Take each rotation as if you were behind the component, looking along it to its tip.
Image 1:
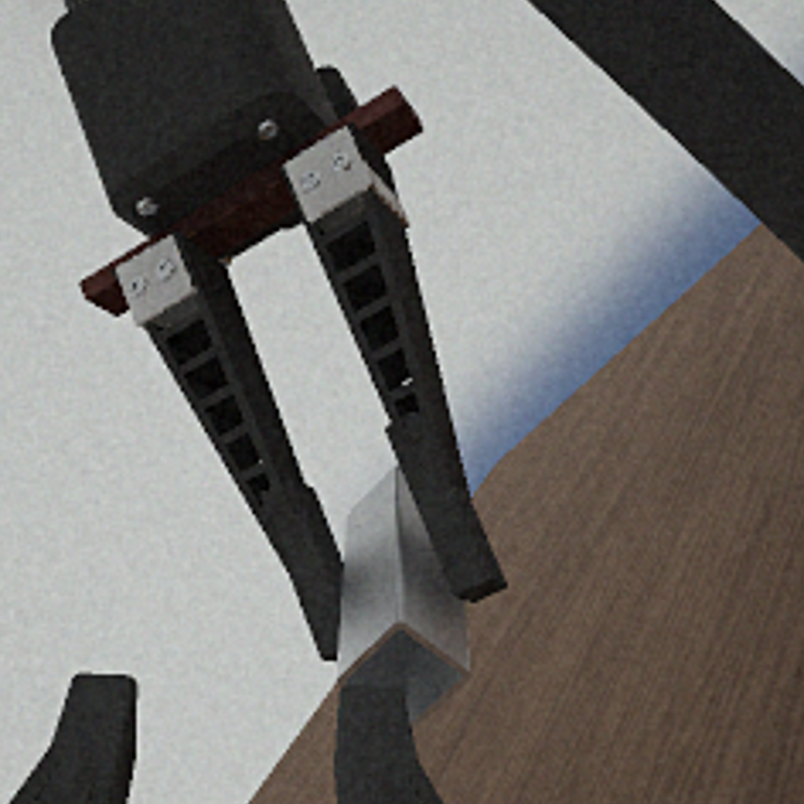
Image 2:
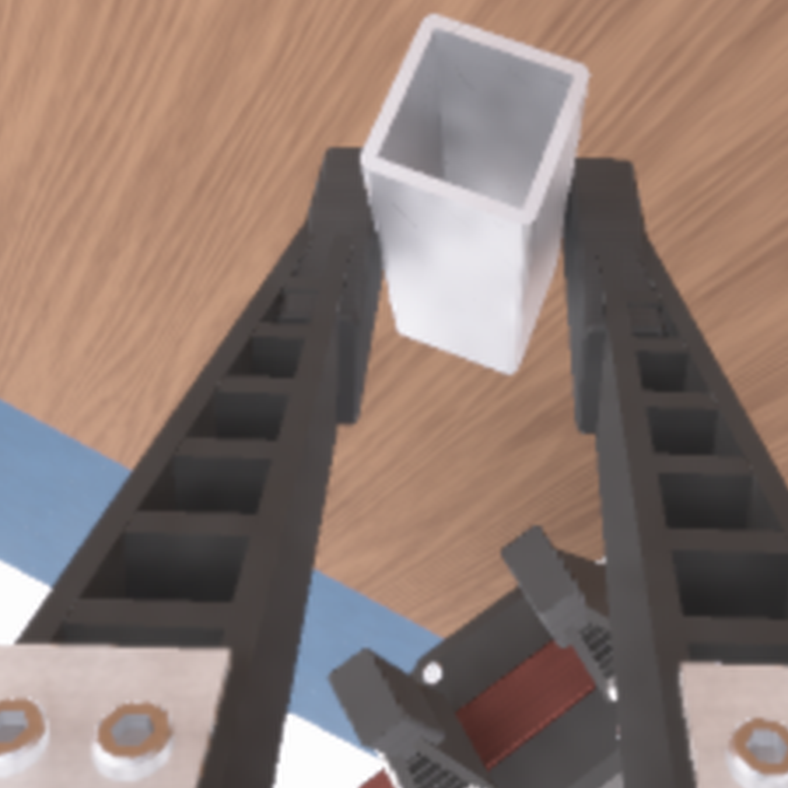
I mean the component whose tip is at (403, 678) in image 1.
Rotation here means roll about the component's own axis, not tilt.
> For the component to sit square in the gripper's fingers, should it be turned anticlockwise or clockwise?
anticlockwise
